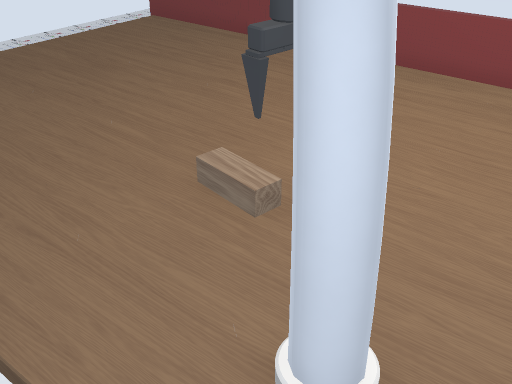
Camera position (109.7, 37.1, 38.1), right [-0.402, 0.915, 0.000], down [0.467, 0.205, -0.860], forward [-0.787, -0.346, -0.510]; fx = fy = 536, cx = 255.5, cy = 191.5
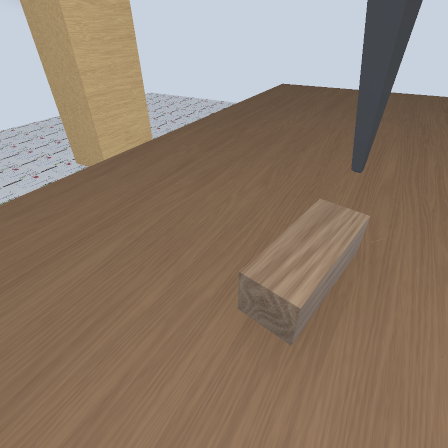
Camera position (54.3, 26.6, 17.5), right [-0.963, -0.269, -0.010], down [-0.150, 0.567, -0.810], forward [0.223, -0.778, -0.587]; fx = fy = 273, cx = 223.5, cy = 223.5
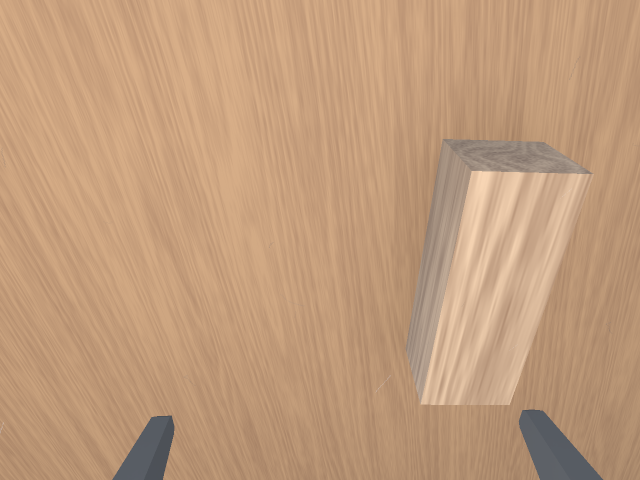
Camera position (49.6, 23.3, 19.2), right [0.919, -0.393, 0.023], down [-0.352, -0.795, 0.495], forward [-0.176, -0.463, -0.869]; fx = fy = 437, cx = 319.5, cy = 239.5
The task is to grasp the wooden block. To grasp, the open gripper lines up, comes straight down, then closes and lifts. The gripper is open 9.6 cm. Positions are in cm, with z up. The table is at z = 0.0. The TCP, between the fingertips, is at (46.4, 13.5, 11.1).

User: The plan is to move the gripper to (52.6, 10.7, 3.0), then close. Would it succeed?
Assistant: Yes

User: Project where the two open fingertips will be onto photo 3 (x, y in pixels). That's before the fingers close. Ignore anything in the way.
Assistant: (379, 262) and (594, 260)

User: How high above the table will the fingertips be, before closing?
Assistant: 3.0 cm
